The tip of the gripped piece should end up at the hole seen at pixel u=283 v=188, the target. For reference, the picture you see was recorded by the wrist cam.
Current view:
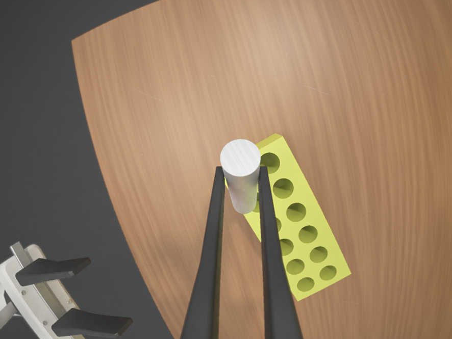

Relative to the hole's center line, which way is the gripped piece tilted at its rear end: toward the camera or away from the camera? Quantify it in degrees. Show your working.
Tip at [244, 202]
50 mm back along its center line: [242, 183]
If it were straight, that would be at [243, 227]
The difference has a component of 39.3 px toward the camera
At about 1.58 px/mm, that's 39.3 / 1.58 = 24.9 mm
Its rear end leans asin(24.9 / 50) = 30° that way, so its tip points away from the camera
=> 30° toward
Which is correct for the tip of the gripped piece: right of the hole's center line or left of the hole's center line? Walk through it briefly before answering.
Tip at [244, 202], hole at [283, 188]
Gap along the axis ≈ 35.2 mm
Pushed straight in, it lands at [244, 190]
Its miss has a component of 38.1 px left
Scale that way ≈ 1.1 px/mm
Offset = 38.1 / 1.1 = 34.6 mm
=> left
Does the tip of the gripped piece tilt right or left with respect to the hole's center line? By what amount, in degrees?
7° left
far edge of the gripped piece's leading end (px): [247, 213]
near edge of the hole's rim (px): [280, 178]
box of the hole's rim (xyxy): [272, 178, 293, 198]
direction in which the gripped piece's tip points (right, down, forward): [0.03, 0.30, 0.95]
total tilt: 31°
